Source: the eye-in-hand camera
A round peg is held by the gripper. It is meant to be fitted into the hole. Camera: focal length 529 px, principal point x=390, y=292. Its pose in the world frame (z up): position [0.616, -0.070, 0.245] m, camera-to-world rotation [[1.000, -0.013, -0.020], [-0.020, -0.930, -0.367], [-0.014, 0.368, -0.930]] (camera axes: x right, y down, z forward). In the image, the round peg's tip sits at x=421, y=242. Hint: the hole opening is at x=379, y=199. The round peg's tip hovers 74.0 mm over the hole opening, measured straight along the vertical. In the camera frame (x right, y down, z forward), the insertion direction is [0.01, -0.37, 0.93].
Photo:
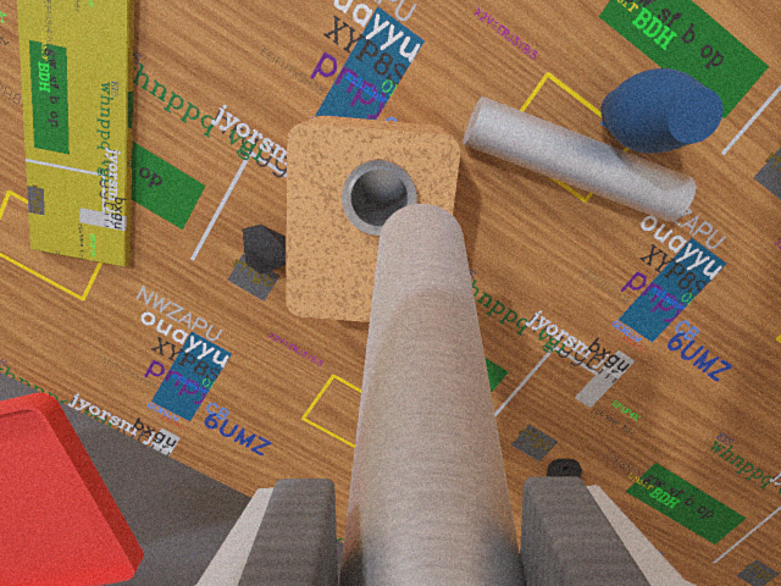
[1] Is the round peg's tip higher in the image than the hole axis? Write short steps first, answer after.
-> Tip at x=421, y=242, hole at x=379, y=199
Gap along the axis ≈ 74.0 mm
Pushed straight in, it lands at x=413, y=191
Its miss has a component of 7.7 px up in the image
Scale that way ≈ 2.47 px/mm
Offset = 7.7 / 2.47 = 3.1 mm
=> yes
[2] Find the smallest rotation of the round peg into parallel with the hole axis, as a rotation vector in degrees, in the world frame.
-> [-11, 1, 0]
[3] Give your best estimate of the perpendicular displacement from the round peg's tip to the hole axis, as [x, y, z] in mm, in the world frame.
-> [-14.1, -2.8, 0.0]
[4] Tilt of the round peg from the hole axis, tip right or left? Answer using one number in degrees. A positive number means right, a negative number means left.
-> 1
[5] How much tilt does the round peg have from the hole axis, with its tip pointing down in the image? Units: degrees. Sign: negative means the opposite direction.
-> -11
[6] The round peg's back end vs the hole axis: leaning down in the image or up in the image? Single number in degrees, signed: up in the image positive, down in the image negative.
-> -11
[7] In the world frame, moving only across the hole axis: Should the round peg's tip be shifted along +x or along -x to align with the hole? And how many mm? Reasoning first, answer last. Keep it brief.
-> Move right ≈ -14.0 mm, along [1.00, -0.02, 0.00]
Move down in the image ≈ 3.1 mm, along [-0.02, -1.00, 0.00]
x: -14.0 × 1.0 + 3.1 × -0.02 = -14.1 mm
=> -x, 14.1 mm
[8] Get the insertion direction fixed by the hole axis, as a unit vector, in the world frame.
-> [0.00, 0.00, -1.00]
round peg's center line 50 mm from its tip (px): x=424, y=362
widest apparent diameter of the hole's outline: 58 px
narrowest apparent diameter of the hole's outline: 57 px
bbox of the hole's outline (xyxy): [350, 169, 407, 227]
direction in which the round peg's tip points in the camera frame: [0.04, -0.54, 0.84]
